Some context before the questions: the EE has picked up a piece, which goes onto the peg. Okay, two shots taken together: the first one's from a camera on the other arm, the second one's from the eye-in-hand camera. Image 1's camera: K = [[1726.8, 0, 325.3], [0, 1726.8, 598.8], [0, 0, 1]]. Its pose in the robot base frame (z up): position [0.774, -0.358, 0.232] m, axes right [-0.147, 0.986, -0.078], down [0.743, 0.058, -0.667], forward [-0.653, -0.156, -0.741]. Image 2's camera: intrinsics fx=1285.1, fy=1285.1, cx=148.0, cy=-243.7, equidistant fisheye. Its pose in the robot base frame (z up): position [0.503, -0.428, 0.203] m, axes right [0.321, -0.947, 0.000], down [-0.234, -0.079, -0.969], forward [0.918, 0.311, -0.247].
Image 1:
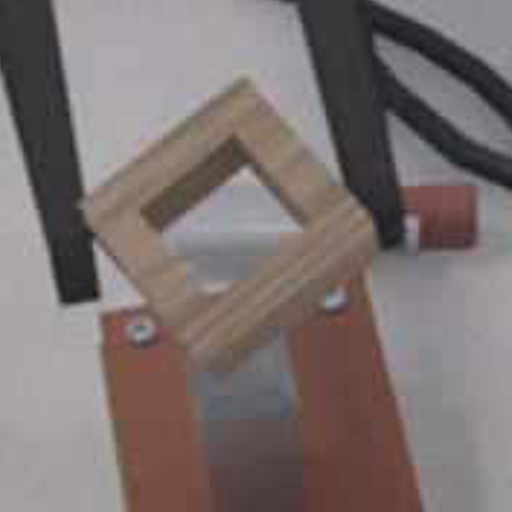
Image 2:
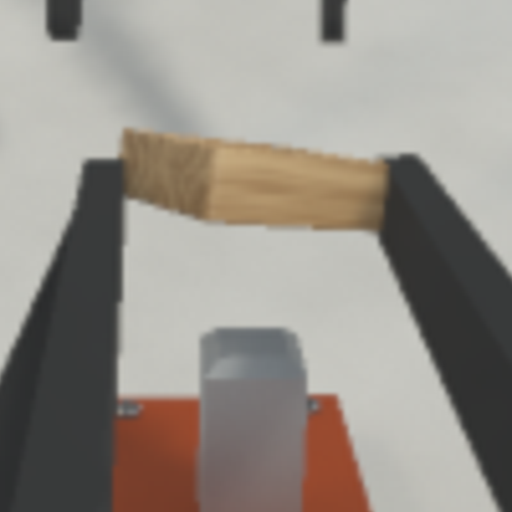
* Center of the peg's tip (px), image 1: (238, 364)
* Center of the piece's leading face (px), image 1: (236, 246)
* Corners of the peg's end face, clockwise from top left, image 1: (199, 342), (266, 330), (278, 386), (210, 398)
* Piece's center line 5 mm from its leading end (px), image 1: (228, 227)
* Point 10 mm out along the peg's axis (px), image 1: (231, 312)
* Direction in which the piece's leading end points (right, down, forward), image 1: [0.12, 0.21, 0.97]
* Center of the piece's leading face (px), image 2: (244, 213)
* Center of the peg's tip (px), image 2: (252, 341)
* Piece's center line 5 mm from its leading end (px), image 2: (249, 171)
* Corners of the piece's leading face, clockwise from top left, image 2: (109, 192), (274, 206), (385, 232), (206, 222)
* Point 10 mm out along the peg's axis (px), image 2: (254, 267)
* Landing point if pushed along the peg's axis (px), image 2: (241, 351)
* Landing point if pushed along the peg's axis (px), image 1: (247, 343)
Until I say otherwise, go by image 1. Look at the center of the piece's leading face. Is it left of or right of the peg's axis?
Right
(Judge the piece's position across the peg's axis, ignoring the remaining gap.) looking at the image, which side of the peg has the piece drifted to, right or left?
right
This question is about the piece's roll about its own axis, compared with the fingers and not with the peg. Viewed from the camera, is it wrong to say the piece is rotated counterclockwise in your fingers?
No
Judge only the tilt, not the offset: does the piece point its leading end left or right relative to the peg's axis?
Right
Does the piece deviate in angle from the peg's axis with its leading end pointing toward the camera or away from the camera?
Away
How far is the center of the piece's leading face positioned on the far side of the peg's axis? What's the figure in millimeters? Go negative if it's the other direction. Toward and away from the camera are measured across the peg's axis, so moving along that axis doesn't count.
2.8
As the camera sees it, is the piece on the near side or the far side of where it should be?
the far side
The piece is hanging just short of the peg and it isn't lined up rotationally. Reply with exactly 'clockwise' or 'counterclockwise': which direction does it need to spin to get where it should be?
clockwise
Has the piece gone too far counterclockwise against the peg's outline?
Yes
